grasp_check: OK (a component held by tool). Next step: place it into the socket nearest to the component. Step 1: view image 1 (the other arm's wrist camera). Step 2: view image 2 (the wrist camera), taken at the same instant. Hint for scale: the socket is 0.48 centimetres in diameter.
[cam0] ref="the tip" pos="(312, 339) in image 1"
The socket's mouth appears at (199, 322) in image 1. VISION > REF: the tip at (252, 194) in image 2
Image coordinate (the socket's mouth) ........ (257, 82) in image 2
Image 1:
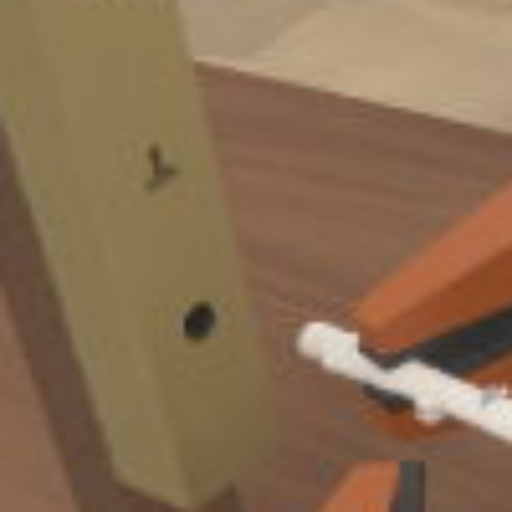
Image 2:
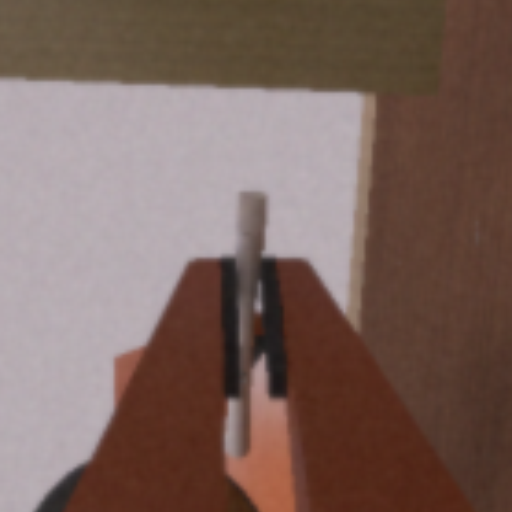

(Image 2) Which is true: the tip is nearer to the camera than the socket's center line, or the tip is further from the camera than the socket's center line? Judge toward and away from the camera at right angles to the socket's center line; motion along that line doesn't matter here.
nearer
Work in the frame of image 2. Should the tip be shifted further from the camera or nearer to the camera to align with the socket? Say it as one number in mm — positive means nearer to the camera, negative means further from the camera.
-4
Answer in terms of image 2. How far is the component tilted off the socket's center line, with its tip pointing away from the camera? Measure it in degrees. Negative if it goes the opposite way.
-4
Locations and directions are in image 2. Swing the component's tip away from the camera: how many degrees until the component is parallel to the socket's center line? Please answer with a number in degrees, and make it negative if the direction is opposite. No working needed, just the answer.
4
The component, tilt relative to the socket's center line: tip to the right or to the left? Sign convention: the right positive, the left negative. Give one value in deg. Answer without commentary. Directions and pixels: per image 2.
0
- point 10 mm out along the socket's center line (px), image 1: (260, 344)
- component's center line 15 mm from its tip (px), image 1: (406, 377)
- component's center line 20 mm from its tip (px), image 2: (244, 330)
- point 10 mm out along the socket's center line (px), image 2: (253, 155)
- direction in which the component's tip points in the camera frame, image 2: [0.04, -0.95, -0.32]
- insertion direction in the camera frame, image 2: [0.04, -0.97, -0.26]
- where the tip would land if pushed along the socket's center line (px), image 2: (258, 85)
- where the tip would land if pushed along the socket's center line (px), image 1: (221, 307)
